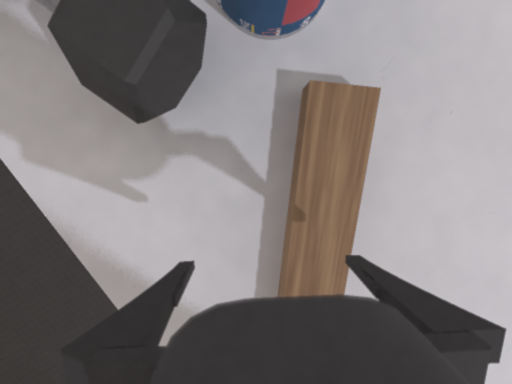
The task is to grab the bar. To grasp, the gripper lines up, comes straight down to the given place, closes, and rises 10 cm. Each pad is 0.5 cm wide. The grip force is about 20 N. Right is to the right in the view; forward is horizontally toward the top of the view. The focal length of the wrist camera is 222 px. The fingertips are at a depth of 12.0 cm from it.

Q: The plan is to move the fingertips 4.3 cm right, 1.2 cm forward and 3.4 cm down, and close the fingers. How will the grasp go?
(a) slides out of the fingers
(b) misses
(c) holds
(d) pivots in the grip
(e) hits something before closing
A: c

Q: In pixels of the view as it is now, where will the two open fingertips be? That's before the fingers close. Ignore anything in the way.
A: (269, 222) and (386, 218)

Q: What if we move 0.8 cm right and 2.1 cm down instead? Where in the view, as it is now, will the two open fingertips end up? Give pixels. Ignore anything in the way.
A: (214, 247) and (342, 243)

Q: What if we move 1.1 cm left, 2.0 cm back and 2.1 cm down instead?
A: (187, 276) and (313, 271)

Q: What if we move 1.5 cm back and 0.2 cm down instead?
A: (197, 286) and (341, 281)
